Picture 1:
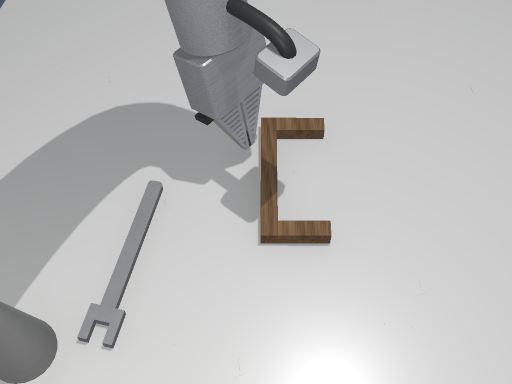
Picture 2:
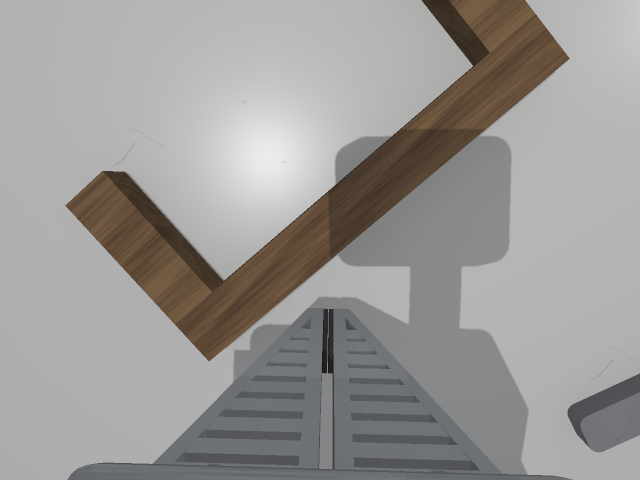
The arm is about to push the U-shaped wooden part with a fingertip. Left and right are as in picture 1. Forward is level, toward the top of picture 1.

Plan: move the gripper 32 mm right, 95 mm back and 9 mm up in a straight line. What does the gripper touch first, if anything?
Nothing
